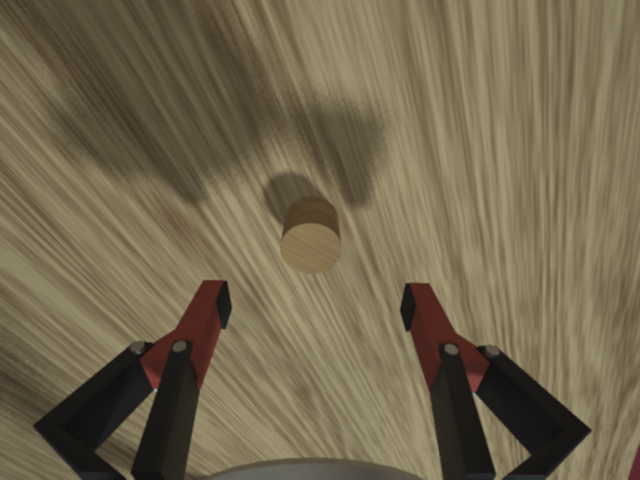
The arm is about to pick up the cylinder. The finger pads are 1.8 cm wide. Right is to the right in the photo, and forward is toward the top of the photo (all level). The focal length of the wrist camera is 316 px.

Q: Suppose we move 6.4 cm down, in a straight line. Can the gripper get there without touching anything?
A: No
